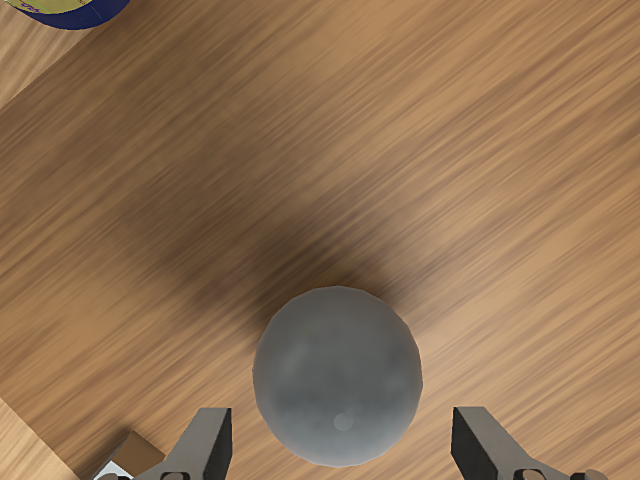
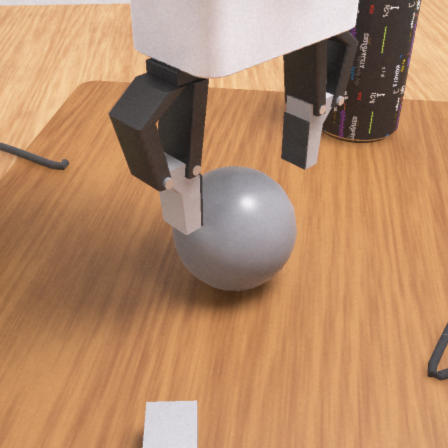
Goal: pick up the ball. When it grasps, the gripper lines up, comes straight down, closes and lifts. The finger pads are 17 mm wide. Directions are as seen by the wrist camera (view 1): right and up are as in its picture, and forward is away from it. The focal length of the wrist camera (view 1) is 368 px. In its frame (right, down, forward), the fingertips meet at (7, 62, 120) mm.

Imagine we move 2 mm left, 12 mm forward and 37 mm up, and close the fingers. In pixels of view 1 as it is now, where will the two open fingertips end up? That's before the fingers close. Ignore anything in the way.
(233, 310) and (433, 310)

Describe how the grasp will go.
It slips out as the fingers close.

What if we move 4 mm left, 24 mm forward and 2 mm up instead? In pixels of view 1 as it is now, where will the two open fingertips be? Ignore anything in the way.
(237, 395) and (420, 394)
